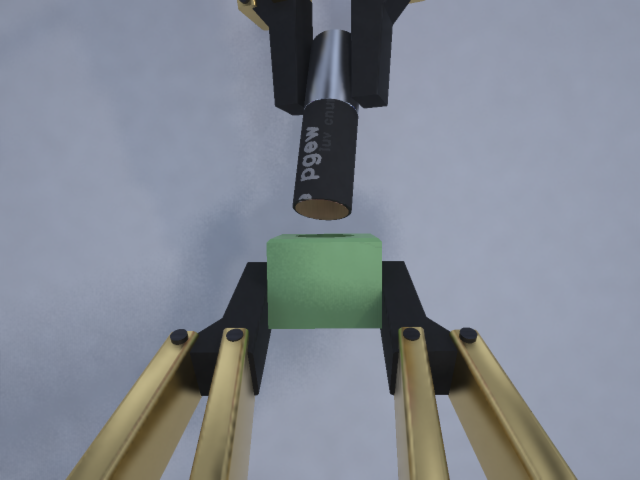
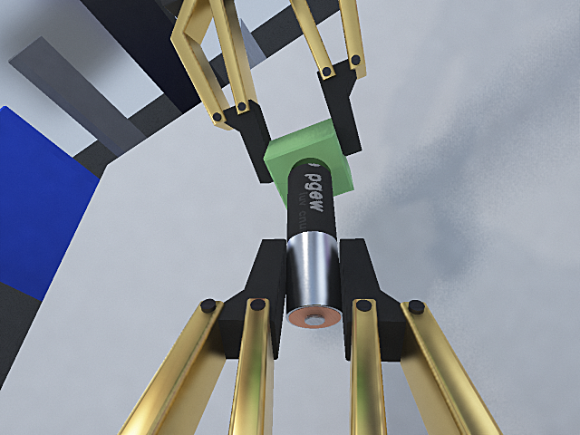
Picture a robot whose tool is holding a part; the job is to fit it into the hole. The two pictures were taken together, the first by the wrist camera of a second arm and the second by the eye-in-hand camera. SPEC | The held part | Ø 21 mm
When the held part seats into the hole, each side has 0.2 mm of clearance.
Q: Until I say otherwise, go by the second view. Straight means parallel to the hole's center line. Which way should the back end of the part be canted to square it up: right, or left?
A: It should be canted left.

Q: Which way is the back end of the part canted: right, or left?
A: It's canted right.

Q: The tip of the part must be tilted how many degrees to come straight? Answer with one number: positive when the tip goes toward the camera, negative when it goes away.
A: -22°

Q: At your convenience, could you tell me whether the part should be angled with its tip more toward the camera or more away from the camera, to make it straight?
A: Away

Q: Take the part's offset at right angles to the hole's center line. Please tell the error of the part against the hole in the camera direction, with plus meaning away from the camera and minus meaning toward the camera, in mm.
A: -3.3 mm
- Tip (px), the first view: (321, 210)
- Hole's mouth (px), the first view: (325, 235)
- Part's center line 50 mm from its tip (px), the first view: (333, 91)
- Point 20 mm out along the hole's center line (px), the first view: (324, 180)
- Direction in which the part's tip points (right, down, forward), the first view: [-0.08, 0.95, -0.29]
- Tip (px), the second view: (309, 179)
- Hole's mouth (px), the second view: (310, 177)
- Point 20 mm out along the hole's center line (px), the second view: (309, 195)
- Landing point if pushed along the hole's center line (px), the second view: (310, 171)
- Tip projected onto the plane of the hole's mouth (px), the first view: (322, 236)

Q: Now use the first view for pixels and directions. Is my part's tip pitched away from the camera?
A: No.
